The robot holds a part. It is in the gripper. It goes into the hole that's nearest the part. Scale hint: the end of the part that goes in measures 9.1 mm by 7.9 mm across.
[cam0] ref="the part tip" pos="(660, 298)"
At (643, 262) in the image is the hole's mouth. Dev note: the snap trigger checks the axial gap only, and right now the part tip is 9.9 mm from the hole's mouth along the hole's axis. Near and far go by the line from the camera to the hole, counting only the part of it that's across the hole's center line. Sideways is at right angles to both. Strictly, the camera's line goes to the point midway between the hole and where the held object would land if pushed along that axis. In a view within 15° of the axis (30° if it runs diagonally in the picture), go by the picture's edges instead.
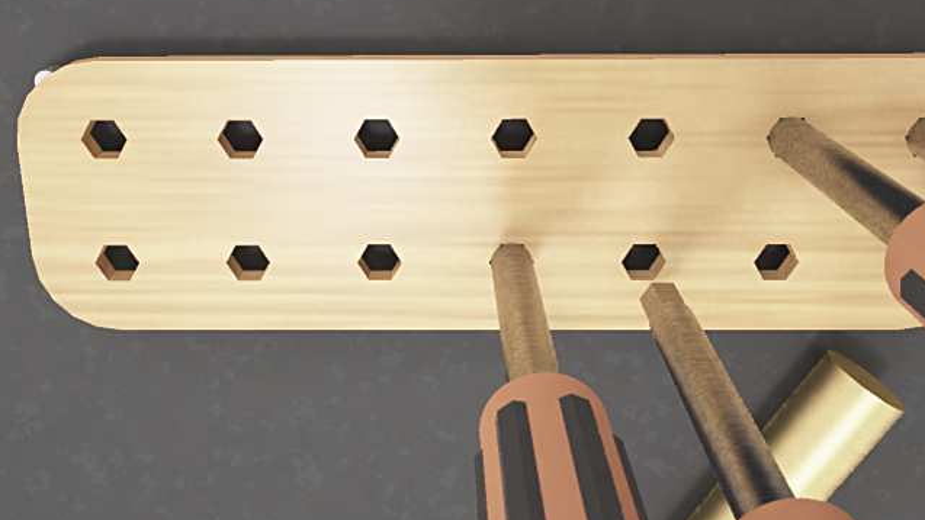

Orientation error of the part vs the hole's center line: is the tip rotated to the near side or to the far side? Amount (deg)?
1° to the near side
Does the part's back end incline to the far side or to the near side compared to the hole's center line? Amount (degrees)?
1° to the far side
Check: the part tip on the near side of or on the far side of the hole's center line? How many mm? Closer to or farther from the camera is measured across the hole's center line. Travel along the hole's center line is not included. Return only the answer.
4.1 mm to the far side
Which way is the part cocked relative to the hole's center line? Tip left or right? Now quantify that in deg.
1° right
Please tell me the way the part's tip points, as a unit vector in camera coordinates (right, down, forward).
[0.01, -0.31, 0.95]
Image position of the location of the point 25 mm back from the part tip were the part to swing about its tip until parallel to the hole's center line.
(692, 358)
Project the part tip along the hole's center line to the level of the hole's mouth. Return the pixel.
(649, 278)
